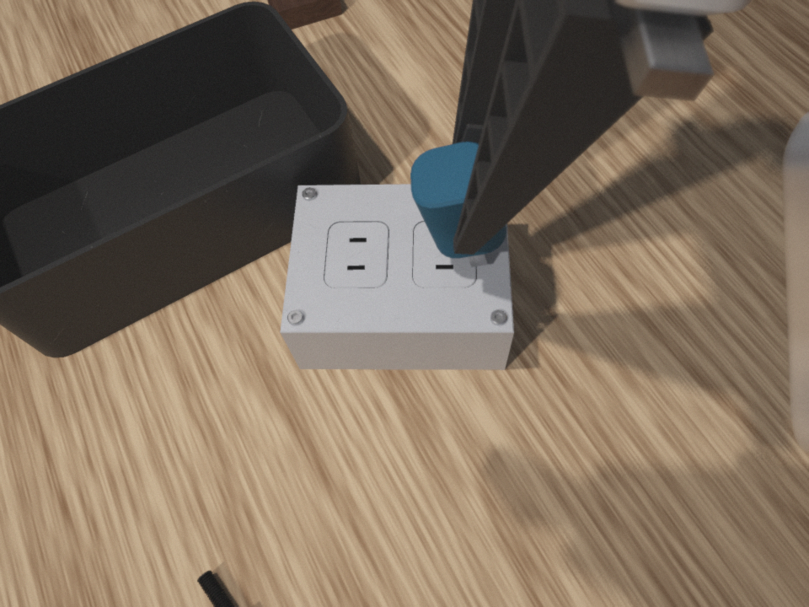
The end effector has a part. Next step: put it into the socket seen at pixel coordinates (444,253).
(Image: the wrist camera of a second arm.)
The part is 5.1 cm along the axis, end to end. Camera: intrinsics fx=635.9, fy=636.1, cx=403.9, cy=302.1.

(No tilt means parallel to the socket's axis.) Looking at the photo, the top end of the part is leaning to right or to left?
left
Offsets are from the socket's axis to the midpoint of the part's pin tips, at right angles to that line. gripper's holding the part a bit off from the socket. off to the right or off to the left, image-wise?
to the right
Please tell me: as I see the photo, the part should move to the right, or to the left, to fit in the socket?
To the left
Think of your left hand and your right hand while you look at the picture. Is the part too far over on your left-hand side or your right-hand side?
It's too far over on the right-hand side.
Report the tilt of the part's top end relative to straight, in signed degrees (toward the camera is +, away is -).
+3°
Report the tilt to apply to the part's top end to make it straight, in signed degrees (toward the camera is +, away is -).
-3°
